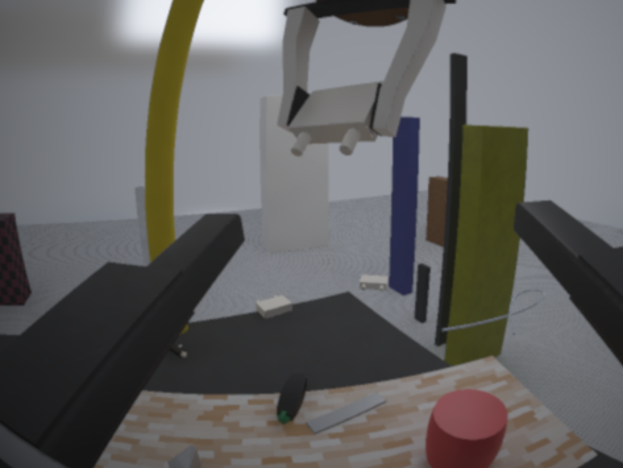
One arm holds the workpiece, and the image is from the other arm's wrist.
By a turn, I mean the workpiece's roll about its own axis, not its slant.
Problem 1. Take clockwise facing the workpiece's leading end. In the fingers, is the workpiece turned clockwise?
No

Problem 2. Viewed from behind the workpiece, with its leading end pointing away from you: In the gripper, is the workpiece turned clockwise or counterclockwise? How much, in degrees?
Clockwise, 6 deg

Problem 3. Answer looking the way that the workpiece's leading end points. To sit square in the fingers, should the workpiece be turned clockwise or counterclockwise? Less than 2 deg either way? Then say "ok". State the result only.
Counterclockwise

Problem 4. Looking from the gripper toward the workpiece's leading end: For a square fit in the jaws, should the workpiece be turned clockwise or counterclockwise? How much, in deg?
Counterclockwise, 6 deg

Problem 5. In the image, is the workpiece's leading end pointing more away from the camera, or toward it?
Toward
